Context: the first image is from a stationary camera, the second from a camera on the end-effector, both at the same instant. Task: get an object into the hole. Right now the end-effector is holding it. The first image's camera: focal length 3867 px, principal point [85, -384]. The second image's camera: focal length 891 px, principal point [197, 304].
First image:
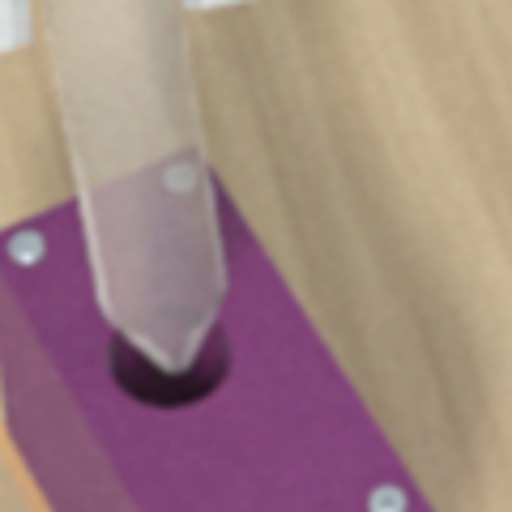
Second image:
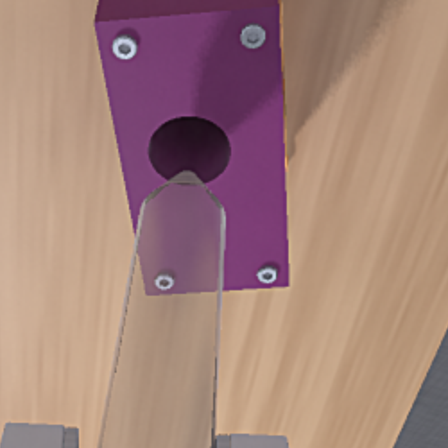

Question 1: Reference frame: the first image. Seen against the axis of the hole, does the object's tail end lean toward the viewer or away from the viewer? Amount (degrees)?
Away, 4 degrees

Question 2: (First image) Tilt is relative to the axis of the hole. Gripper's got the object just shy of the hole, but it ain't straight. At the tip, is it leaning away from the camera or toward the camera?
Toward

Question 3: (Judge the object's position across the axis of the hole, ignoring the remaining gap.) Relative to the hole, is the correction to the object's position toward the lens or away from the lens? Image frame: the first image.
Away from the lens

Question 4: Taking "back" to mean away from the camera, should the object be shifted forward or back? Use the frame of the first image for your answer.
back

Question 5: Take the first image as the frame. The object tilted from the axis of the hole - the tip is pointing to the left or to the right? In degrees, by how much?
Right, 4 degrees

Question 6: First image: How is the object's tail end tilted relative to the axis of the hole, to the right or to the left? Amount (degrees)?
Left, 4 degrees
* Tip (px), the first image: [175, 358]
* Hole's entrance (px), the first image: [169, 355]
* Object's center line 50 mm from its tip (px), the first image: [134, 131]
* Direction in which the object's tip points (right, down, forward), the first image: [0.13, 0.75, 0.65]
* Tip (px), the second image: [187, 179]
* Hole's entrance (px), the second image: [189, 152]
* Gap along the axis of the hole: 4.9 mm
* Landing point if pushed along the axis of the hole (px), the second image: [187, 166]
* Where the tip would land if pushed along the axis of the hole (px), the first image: [176, 377]

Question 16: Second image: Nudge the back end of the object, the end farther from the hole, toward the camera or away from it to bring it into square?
Away from it
